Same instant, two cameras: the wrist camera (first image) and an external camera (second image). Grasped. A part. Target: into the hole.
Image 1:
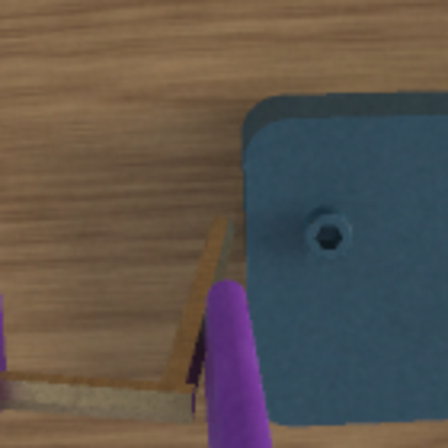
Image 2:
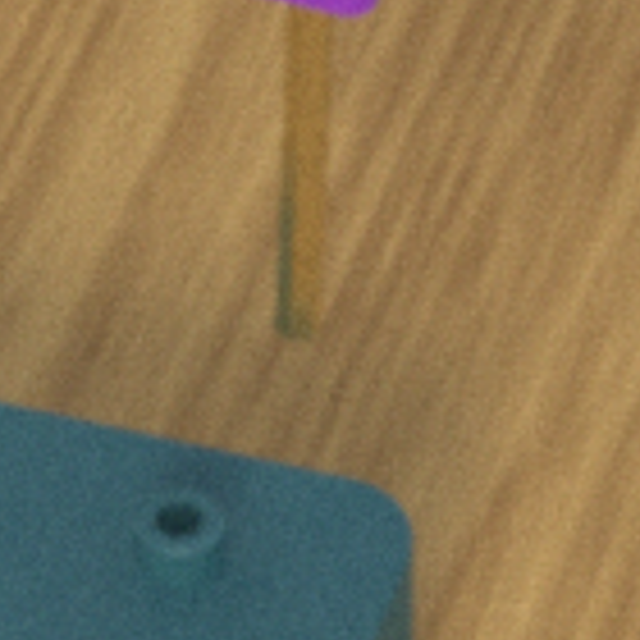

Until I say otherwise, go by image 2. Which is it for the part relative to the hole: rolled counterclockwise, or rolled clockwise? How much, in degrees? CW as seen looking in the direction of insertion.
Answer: Can't tell exactly from this view: probably between 19° clockwise and 12° counterclockwise. A closer look or another angle would help.
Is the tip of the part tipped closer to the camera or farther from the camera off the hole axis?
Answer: closer
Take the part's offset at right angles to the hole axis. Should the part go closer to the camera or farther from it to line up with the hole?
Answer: Closer
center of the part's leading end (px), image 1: (222, 227)
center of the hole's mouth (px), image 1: (328, 237)
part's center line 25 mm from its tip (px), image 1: (209, 274)
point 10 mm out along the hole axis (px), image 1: (334, 255)
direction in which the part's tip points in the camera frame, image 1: [0.13, -0.40, 0.91]
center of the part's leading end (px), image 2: (297, 330)
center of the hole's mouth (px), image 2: (179, 519)
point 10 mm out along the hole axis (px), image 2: (177, 453)
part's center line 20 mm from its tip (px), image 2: (303, 185)
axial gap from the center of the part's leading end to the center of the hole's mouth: 1.04 cm
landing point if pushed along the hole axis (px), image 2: (298, 398)
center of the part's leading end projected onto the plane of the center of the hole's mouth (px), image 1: (222, 210)
